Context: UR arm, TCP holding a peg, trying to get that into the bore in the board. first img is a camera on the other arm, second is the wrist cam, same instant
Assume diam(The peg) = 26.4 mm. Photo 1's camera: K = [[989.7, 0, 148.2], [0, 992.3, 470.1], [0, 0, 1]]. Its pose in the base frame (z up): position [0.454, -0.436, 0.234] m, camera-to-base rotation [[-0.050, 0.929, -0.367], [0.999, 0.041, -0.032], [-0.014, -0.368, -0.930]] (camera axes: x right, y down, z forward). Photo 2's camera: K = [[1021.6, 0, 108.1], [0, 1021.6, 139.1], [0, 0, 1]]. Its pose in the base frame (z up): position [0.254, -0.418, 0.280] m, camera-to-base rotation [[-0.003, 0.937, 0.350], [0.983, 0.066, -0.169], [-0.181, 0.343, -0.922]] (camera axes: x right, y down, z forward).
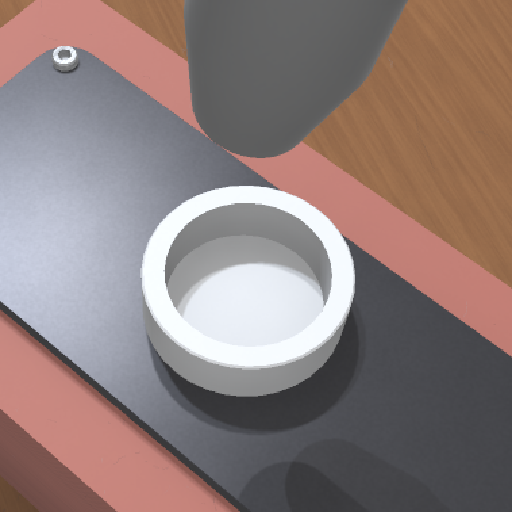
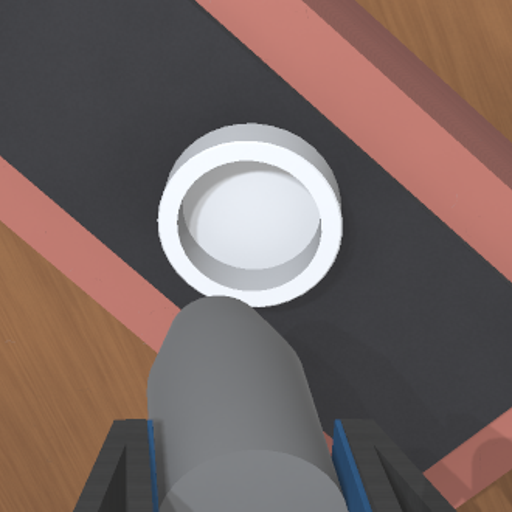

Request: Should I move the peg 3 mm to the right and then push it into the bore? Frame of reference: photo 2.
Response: Not yet. Tilt the peg's tail end 10° to the left, pivoting on its tip. Then make that move, and slide it straight in.
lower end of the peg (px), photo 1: (250, 108)
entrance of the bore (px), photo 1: (248, 272)
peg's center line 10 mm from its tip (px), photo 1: (269, 57)
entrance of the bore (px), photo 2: (248, 227)
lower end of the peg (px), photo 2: (216, 338)
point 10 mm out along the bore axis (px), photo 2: (245, 247)
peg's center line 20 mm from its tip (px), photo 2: (228, 404)
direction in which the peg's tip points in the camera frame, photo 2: [0.00, -0.35, 0.94]
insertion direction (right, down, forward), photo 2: [0.18, -0.34, 0.92]
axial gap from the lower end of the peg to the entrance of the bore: 45 mm
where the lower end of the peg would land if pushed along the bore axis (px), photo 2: (233, 231)
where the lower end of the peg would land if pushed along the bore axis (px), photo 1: (231, 278)
